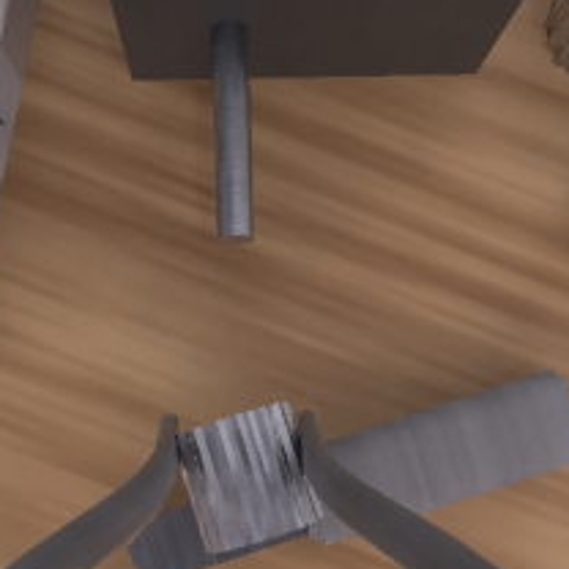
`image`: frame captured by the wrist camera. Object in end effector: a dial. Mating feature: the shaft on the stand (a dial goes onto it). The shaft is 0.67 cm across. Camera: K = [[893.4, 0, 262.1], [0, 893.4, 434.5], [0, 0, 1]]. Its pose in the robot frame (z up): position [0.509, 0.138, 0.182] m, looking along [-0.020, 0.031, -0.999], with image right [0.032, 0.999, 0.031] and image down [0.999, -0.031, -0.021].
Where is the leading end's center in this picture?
(229, 419)
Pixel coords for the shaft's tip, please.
(235, 240)
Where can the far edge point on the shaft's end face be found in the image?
(235, 244)
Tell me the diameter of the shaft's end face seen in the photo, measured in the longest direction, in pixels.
37 px
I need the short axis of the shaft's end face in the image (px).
9 px
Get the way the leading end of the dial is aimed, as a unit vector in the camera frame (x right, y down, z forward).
[-0.30, -0.95, 0.01]
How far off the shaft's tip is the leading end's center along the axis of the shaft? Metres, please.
0.0322 m
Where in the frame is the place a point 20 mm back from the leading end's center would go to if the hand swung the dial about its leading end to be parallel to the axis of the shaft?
(233, 531)
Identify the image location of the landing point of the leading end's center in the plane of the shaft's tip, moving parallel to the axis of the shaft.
(224, 239)
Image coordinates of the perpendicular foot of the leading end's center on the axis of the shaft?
(241, 419)
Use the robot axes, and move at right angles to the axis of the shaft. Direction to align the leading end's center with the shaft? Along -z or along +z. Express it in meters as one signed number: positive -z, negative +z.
0.0008
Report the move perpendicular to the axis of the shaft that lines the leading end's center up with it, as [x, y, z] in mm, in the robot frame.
[0.0, 2.1, -0.8]
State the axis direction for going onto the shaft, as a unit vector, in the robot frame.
[-1.00, 0.00, 0.00]
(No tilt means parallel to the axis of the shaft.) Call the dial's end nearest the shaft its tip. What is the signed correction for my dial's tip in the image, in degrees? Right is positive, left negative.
16°
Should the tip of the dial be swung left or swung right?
It should be swung right.
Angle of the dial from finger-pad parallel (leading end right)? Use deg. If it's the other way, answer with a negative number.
-16
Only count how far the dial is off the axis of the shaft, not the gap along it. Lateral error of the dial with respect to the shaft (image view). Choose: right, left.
Left
